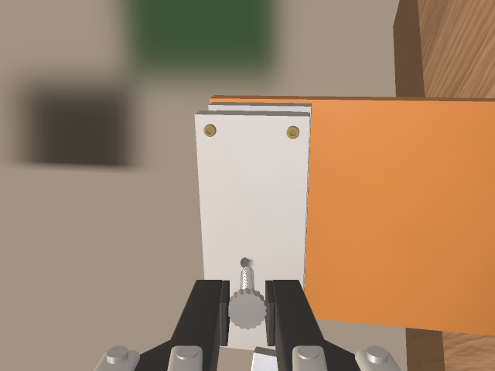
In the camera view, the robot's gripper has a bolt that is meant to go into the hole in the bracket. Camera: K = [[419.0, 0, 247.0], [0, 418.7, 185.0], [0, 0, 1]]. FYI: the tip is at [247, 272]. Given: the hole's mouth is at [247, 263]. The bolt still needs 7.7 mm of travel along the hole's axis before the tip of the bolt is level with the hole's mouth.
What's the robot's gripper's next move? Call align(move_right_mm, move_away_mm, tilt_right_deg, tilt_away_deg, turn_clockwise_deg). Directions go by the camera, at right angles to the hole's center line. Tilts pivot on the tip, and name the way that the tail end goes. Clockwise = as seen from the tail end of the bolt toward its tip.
align(-1.0, 1.2, -6, 12, 0)

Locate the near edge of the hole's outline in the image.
[249, 257]

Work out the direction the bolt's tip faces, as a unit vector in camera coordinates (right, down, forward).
[0.00, -0.18, 0.98]

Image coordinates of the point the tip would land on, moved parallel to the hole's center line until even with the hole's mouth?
[250, 261]

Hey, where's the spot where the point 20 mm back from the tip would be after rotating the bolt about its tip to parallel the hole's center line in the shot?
[237, 304]

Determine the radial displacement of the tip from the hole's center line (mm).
1.6
